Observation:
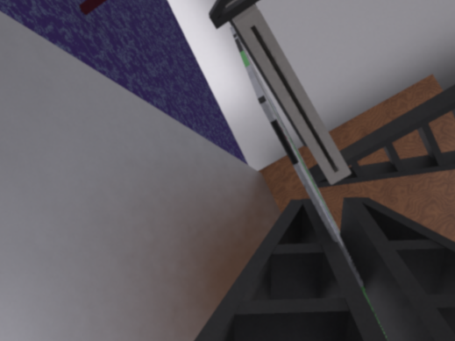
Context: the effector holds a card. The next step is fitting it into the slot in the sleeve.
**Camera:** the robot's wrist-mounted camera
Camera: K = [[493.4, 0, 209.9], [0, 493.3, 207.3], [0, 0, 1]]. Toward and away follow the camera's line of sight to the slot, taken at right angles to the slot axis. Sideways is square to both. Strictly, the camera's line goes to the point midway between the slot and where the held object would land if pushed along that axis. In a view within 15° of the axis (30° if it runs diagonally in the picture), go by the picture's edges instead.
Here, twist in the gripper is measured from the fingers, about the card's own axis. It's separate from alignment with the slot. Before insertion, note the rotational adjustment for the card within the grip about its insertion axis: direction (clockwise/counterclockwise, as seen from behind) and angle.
Clockwise, 28°
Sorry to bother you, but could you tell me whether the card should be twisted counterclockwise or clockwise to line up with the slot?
Counterclockwise
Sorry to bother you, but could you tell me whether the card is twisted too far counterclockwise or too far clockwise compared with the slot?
Clockwise
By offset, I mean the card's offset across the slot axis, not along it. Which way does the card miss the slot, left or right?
left
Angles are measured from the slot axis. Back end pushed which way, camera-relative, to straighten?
Away from the camera.
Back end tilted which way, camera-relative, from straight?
Toward the camera.
